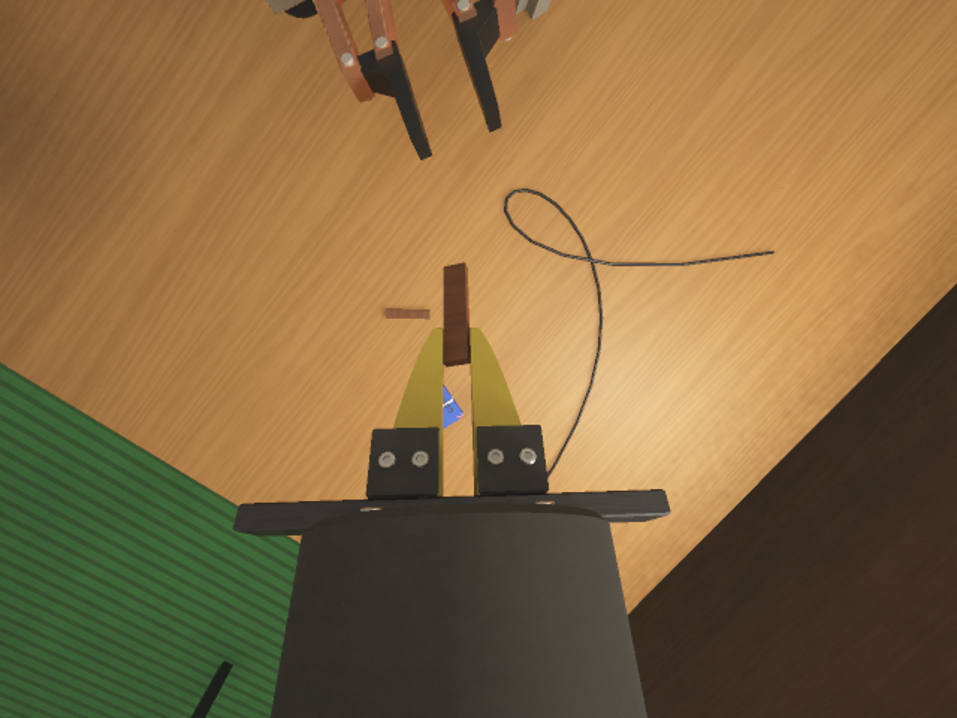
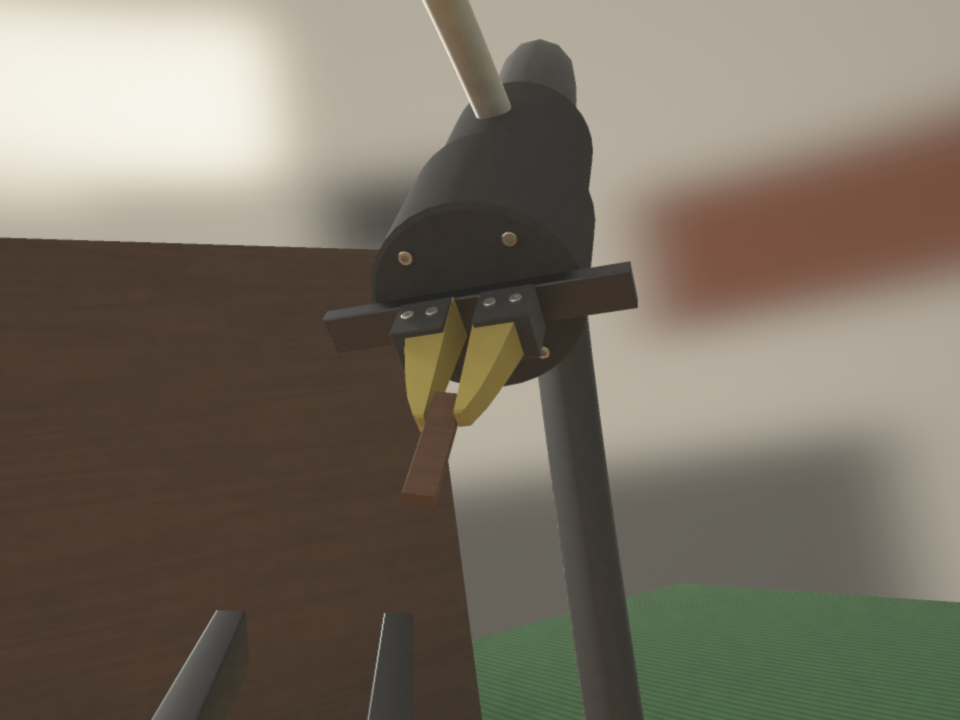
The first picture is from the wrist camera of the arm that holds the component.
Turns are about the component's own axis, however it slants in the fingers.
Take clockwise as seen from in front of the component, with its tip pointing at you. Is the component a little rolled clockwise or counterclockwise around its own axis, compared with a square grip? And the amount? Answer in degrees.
16.2° clockwise
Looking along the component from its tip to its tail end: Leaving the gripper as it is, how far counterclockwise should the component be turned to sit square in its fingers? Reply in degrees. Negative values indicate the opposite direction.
16.2
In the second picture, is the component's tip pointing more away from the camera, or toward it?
Toward
